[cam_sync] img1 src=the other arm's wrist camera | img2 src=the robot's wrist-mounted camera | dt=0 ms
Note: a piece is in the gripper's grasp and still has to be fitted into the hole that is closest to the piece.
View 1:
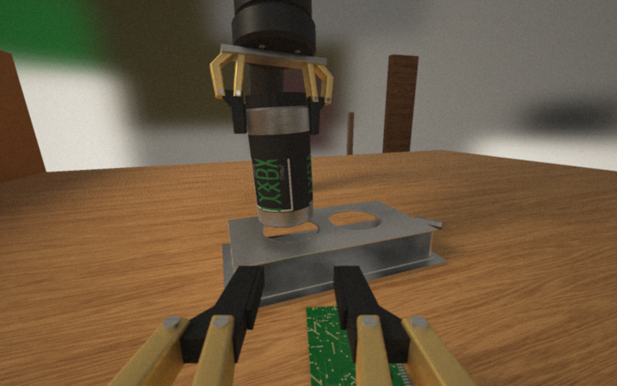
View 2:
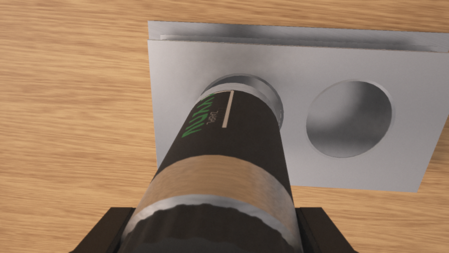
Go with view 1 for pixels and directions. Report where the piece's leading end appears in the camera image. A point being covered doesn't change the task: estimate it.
[286, 216]
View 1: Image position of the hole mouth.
[290, 228]
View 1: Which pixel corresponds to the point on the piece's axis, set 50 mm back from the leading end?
[282, 173]
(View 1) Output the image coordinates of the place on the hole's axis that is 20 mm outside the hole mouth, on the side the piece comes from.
[290, 212]
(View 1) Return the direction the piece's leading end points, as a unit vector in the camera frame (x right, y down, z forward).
[0.06, 0.95, 0.30]
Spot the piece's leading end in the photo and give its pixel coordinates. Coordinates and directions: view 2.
[233, 124]
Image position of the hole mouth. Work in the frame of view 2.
[239, 116]
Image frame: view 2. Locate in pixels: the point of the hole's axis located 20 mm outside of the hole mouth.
[239, 127]
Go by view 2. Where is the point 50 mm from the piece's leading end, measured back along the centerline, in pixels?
[227, 162]
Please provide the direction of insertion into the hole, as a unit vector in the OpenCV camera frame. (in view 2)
[0.05, -0.41, 0.91]
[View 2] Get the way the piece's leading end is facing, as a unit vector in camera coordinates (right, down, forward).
[0.10, -0.43, 0.90]
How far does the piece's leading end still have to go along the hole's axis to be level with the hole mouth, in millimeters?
15.5 mm
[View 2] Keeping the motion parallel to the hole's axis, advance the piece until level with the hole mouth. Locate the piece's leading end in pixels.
[233, 116]
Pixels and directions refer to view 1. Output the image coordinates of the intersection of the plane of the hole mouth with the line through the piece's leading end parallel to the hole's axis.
[286, 229]
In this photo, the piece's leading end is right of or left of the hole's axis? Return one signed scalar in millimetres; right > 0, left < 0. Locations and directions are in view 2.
-4.3
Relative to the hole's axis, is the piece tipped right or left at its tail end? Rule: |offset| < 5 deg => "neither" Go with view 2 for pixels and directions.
neither
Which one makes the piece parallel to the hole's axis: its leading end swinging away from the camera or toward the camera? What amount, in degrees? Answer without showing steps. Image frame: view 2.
away, 1.3 deg
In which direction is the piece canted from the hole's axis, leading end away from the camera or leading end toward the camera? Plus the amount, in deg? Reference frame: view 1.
away, 2.1 deg
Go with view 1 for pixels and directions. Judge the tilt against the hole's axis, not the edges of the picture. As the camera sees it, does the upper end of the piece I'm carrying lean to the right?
No
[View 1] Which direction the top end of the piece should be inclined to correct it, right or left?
It should be inclined to the right.
